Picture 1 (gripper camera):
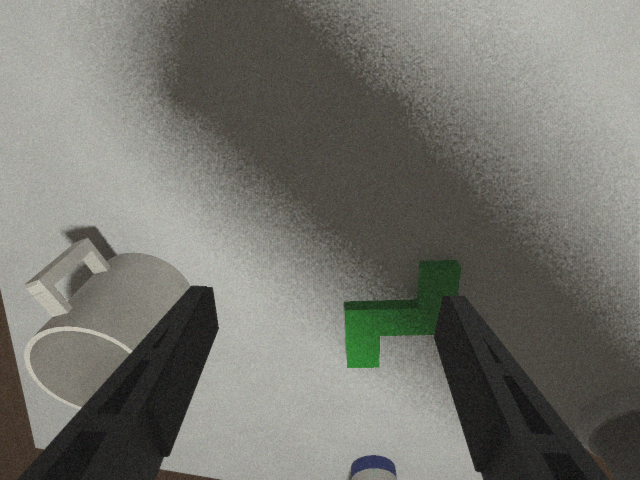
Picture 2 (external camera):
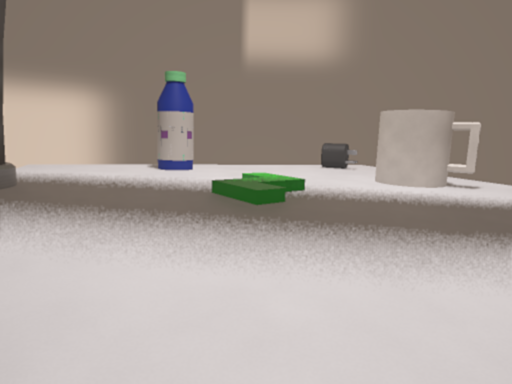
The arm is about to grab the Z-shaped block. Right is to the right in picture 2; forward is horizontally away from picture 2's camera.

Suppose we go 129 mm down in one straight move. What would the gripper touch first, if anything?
Nothing
